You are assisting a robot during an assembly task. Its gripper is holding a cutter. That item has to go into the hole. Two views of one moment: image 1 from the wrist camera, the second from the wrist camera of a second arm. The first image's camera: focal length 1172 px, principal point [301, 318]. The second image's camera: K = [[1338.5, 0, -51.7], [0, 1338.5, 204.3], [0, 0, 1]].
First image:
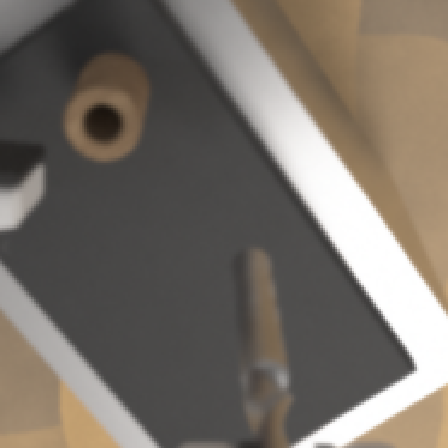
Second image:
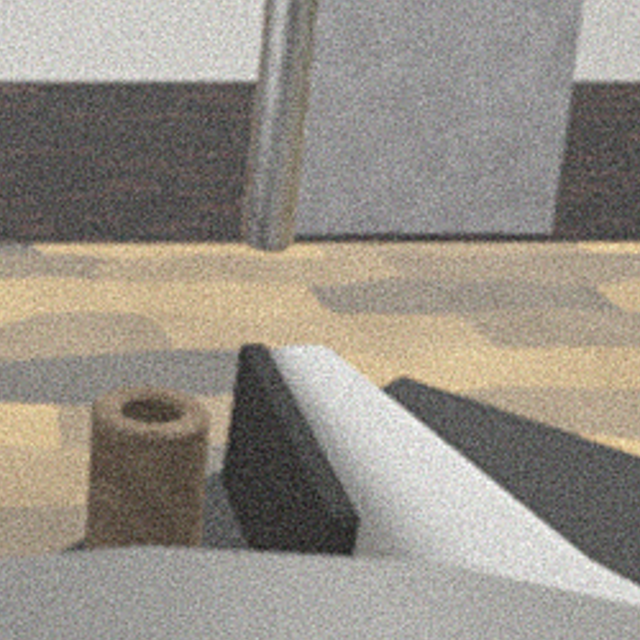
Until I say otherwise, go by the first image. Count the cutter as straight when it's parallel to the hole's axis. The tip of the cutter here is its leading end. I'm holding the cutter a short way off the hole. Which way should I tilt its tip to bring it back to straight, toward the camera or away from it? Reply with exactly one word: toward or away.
away
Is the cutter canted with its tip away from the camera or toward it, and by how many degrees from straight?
Tip toward the camera, 2°
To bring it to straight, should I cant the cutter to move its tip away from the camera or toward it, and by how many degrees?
Tip away from the camera, 2°
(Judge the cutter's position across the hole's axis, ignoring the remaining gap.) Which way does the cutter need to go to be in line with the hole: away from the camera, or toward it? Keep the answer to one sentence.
It needs to go toward the camera.
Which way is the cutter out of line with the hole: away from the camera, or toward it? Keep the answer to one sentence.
It is out of line away from the camera.
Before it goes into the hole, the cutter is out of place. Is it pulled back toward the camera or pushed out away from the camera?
Pushed out
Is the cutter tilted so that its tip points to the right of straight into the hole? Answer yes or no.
no
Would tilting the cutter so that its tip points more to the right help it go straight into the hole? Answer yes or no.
yes
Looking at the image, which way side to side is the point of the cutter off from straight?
Left
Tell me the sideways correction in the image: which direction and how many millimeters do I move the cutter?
Left, 20.2 mm
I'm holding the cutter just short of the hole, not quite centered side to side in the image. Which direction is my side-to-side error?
Rightward.
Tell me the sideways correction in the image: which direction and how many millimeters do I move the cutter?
Left, 20.2 mm
